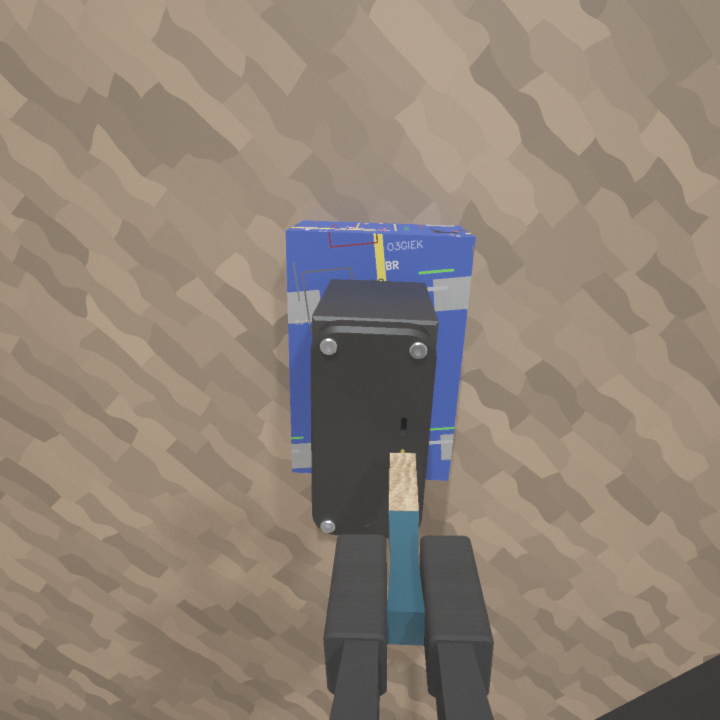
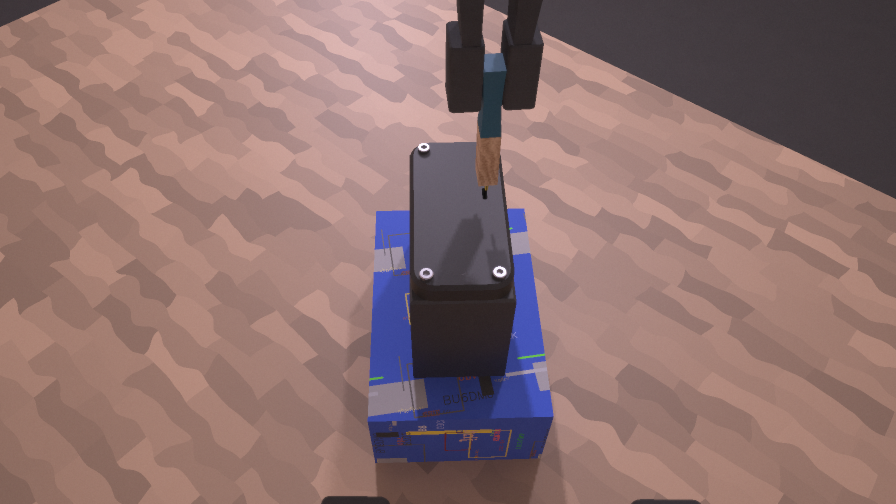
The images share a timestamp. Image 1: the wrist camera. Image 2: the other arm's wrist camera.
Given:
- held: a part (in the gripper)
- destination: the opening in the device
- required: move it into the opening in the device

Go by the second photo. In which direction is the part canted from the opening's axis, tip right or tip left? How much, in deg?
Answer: Right, 1 degree
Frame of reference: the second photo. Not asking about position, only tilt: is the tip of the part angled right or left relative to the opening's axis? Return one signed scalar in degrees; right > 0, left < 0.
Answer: +1
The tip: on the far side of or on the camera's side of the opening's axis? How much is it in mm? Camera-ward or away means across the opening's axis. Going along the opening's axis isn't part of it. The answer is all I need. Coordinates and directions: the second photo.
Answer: Camera's side, 5 mm
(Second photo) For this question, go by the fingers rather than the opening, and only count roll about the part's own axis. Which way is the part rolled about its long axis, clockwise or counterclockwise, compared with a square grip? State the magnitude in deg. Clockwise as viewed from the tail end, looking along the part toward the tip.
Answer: 0 degrees
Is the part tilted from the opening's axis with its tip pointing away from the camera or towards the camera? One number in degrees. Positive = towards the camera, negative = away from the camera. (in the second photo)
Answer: -2
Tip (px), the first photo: [402, 456]
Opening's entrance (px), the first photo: [403, 426]
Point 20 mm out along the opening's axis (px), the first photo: [406, 464]
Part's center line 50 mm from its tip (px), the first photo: [405, 611]
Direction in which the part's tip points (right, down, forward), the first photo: [0.07, -0.39, 0.92]
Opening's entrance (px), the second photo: [484, 193]
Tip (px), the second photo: [485, 185]
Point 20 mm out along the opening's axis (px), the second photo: [487, 154]
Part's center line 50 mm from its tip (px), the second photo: [492, 72]
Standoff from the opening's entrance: 9 mm
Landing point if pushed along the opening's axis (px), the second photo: [484, 202]
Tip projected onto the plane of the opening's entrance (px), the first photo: [401, 440]
